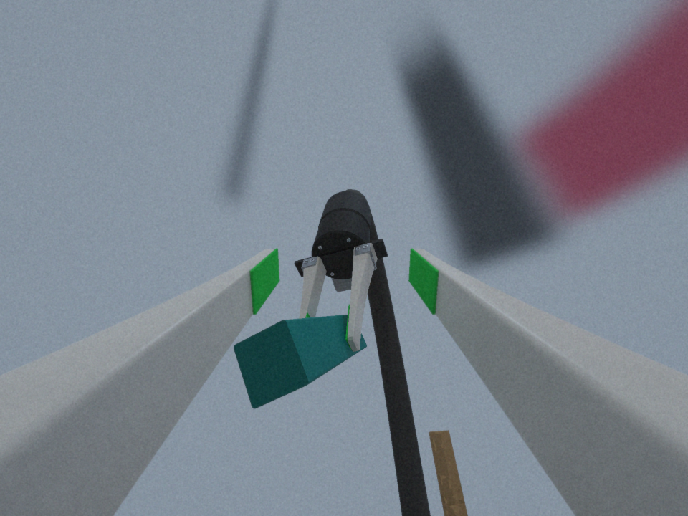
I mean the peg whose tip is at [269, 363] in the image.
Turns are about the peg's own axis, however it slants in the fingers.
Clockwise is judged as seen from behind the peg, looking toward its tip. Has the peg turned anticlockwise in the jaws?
No
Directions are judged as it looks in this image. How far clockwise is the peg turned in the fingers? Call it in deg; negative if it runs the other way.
-14.4
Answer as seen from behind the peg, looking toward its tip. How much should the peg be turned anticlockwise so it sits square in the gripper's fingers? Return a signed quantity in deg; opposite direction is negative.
+14.4
